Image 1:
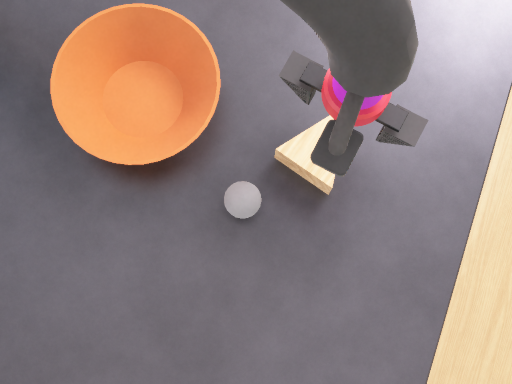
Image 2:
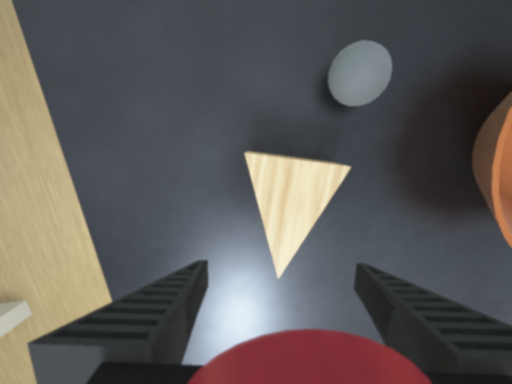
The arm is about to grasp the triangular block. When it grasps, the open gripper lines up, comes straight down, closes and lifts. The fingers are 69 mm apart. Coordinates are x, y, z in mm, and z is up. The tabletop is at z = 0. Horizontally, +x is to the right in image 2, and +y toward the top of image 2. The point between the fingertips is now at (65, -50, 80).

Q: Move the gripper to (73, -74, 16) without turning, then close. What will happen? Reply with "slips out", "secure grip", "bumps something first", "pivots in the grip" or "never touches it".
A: secure grip

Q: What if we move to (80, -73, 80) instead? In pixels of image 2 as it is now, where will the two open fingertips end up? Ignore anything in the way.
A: (240, 315) and (381, 319)

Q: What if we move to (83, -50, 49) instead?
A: (250, 244) and (364, 247)

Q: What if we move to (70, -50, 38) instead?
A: (230, 237) and (336, 239)
